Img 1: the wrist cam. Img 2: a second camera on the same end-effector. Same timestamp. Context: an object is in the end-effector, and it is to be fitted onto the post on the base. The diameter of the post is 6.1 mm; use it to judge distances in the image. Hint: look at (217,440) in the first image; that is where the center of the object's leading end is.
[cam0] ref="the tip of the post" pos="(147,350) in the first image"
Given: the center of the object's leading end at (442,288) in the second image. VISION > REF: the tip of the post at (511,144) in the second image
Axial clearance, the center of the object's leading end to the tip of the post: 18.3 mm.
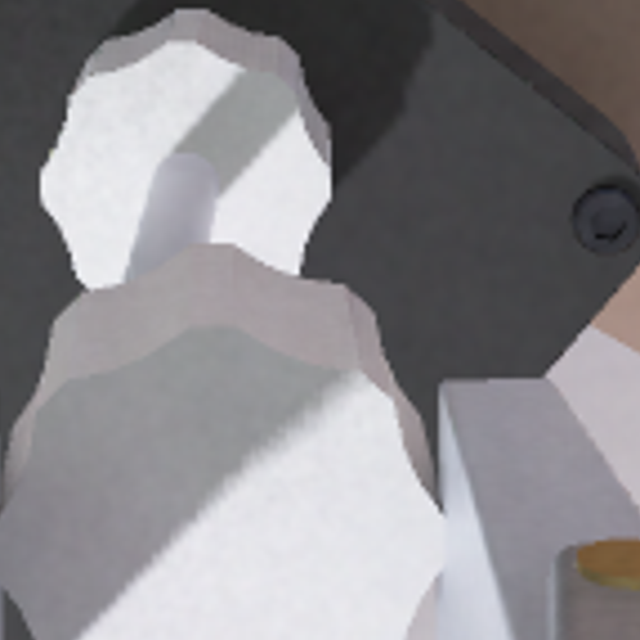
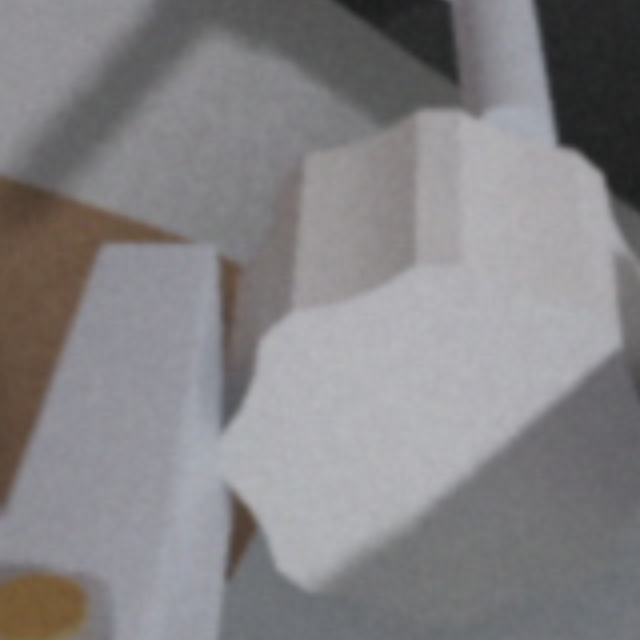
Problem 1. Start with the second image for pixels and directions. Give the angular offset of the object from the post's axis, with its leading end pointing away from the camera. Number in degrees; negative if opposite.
0
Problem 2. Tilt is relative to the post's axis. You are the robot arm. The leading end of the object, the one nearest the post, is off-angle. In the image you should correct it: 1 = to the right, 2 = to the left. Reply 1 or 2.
2
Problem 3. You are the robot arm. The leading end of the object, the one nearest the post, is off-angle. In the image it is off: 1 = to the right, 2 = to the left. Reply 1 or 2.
1
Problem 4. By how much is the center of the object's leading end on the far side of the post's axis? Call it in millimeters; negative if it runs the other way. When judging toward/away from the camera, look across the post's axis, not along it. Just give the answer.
-1
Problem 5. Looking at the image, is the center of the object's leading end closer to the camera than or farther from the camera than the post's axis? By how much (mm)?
1 mm closer
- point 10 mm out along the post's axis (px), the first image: (137,396)
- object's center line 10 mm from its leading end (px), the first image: (217,497)
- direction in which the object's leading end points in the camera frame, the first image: [0.01, -0.23, 0.97]
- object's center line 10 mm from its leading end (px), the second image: (442,378)
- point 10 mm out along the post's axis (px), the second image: (522,219)
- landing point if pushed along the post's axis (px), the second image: (430,144)
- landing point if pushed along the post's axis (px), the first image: (228,352)
